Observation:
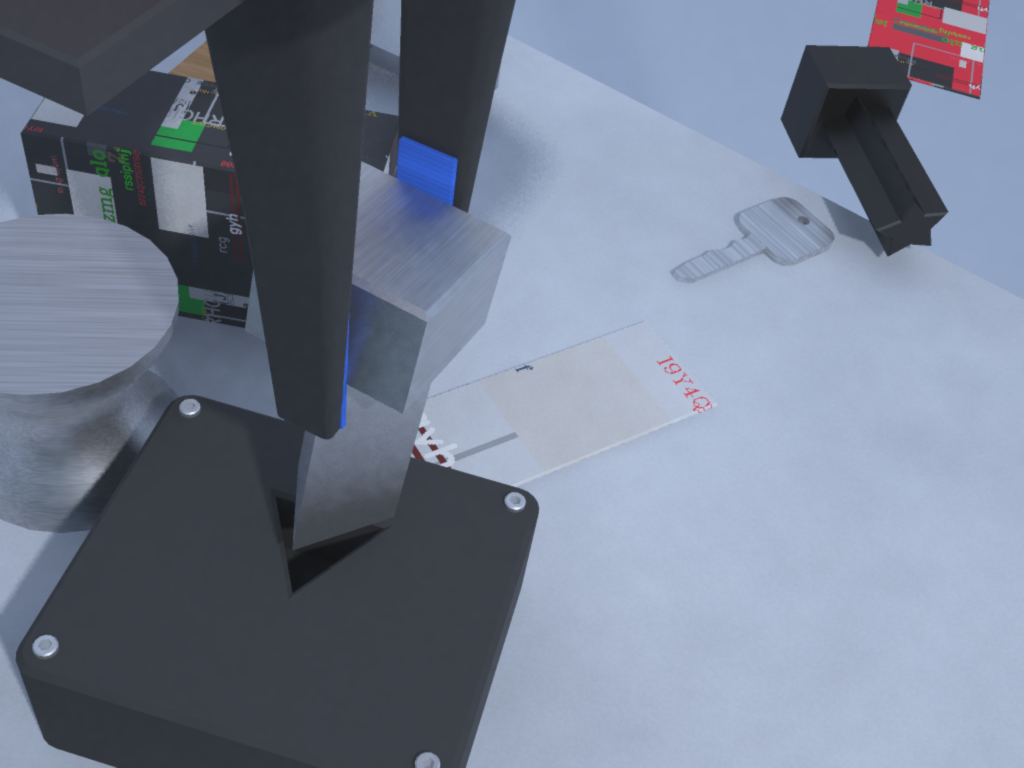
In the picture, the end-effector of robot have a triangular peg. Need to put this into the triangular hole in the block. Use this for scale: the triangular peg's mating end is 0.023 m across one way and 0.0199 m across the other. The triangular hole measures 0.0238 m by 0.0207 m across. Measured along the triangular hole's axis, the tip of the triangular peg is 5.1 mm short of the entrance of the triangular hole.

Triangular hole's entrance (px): [317, 535]
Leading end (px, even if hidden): [327, 513]
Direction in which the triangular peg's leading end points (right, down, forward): [-0.25, 0.73, 0.64]
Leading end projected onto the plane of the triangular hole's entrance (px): [327, 528]
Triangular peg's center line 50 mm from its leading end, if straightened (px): [330, 343]
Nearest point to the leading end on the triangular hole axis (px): [317, 521]

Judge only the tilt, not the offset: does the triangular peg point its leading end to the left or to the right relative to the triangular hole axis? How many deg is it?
Left, 8°

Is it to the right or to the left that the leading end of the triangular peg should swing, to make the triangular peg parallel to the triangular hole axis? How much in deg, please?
Right, 8°

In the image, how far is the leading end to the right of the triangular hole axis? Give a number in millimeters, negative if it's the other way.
1.9

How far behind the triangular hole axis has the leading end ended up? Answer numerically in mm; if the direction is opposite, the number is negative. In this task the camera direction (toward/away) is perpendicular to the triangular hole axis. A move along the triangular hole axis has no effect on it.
1.8

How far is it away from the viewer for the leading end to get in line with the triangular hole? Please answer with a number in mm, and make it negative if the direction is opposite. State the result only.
-1.8

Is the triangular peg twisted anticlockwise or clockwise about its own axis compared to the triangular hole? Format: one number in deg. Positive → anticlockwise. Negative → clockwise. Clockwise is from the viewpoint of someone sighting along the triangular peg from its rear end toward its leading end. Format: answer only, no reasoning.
-12

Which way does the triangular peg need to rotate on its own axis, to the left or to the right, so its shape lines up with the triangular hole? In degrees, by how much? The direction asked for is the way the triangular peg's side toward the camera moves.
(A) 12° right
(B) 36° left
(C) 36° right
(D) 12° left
A

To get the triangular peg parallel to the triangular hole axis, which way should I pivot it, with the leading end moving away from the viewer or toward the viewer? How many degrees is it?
Away, 6°

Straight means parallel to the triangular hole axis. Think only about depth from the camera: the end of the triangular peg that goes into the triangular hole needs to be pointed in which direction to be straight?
Away from the camera
